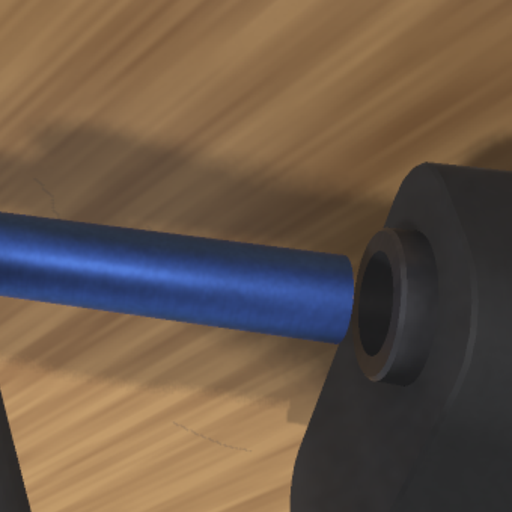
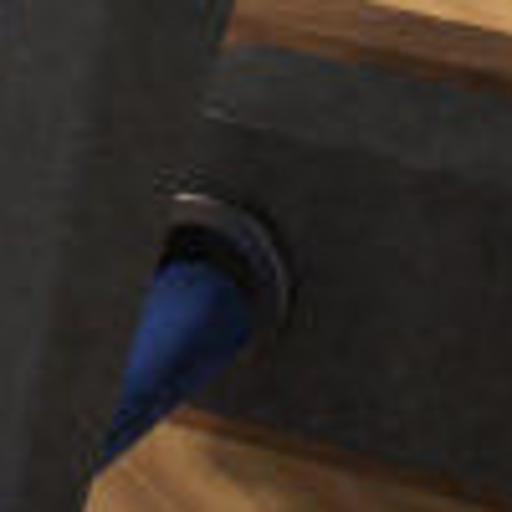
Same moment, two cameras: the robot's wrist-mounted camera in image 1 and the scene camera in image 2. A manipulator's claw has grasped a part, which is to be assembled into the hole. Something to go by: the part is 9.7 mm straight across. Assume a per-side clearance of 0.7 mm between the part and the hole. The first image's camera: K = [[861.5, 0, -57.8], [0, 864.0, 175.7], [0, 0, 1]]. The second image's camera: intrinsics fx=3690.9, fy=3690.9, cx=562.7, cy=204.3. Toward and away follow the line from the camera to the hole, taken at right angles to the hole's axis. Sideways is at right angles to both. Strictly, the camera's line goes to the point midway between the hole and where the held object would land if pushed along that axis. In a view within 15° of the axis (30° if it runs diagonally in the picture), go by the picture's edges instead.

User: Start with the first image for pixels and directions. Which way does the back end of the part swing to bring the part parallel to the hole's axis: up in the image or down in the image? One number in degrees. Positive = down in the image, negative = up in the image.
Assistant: 0
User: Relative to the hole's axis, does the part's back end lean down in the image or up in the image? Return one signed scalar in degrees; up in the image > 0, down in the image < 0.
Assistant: 0
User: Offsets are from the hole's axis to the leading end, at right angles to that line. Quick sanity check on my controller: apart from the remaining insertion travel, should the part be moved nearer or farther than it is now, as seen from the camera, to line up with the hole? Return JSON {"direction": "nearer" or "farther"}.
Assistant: {"direction": "nearer"}
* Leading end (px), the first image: (339, 299)
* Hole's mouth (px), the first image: (374, 303)
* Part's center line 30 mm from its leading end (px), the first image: (62, 262)
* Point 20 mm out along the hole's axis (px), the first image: (179, 276)
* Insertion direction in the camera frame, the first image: [0.98, 0.12, -0.18]
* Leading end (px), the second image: (199, 316)
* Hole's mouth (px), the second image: (198, 284)
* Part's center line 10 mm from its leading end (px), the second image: (147, 358)
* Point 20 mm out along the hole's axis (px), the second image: (92, 367)
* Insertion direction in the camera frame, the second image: [0.35, -0.32, 0.88]
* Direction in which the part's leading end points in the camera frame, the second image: [0.35, -0.32, 0.88]
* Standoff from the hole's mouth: 2.9 mm
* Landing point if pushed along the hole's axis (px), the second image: (214, 304)
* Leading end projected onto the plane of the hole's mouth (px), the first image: (368, 303)
